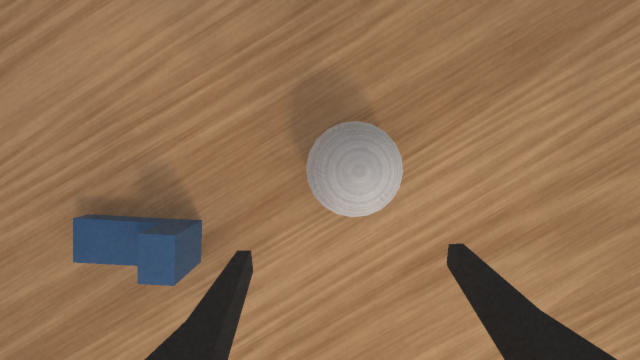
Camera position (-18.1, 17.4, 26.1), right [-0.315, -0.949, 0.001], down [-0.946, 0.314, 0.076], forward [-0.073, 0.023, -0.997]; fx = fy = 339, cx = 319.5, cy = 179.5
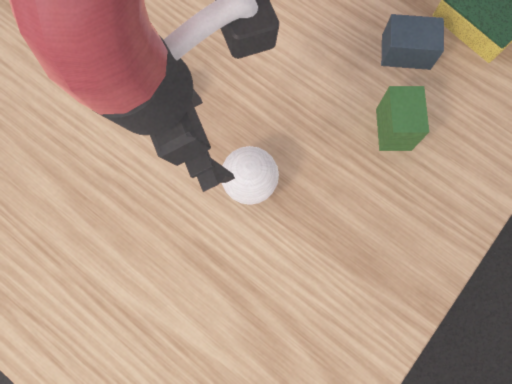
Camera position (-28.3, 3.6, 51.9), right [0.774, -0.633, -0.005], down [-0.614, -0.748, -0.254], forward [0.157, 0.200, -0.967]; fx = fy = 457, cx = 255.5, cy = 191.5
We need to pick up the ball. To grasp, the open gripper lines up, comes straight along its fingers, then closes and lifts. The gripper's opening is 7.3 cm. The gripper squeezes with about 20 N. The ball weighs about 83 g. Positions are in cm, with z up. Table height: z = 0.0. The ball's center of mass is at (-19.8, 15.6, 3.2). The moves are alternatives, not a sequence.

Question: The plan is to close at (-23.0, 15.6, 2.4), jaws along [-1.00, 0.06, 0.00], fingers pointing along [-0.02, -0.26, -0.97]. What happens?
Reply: A finger hits the ball on the way in.

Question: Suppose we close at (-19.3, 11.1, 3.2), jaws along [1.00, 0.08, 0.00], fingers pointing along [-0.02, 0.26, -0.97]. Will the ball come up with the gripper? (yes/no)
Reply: no

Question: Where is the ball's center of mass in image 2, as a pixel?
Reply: (249, 175)

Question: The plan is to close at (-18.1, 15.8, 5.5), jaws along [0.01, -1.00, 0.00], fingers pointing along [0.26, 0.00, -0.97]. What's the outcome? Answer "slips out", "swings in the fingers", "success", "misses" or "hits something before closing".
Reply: slips out

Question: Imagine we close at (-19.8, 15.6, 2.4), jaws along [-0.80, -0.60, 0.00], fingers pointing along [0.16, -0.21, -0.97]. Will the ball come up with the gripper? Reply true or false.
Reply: true

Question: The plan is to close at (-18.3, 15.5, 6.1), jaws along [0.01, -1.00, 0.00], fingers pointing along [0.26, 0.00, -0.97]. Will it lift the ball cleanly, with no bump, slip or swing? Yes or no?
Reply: No
